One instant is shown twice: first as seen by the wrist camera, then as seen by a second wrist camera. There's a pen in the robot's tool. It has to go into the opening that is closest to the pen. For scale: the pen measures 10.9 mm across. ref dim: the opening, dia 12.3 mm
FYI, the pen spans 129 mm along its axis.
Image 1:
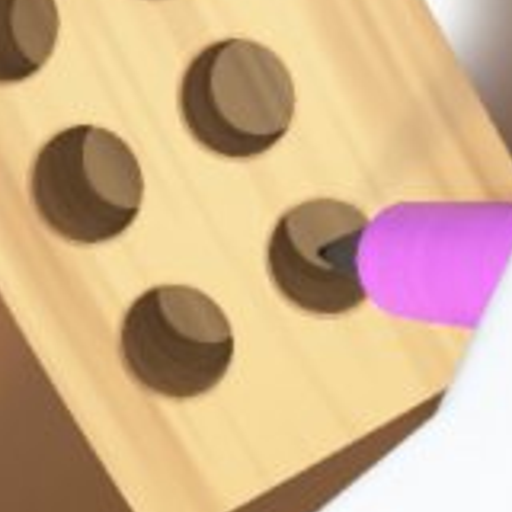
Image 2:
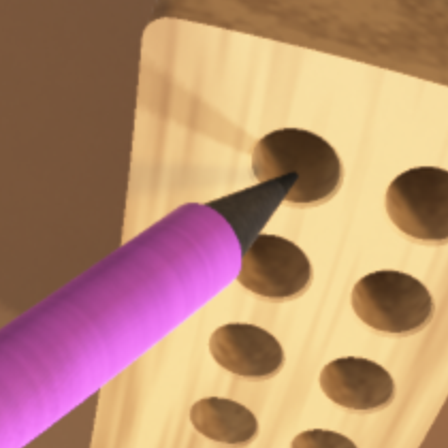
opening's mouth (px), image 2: (295, 168)
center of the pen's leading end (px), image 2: (294, 175)
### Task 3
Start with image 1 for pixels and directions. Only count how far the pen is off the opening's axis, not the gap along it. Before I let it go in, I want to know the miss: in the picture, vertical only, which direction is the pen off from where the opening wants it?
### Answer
Up
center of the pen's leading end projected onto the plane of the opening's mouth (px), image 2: (295, 173)
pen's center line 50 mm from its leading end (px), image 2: (51, 357)
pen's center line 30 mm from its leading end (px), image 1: (447, 263)
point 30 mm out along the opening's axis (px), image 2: (262, 333)
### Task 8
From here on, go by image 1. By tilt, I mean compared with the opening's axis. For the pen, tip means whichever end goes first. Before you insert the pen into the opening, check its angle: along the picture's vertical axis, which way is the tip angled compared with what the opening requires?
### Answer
Down
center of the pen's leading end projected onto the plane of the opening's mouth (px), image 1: (321, 251)
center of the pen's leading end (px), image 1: (321, 252)
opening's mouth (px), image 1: (325, 257)
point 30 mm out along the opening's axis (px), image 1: (312, 314)
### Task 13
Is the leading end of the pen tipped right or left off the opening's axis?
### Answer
left
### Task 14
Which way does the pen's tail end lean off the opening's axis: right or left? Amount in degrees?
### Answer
right, 25°
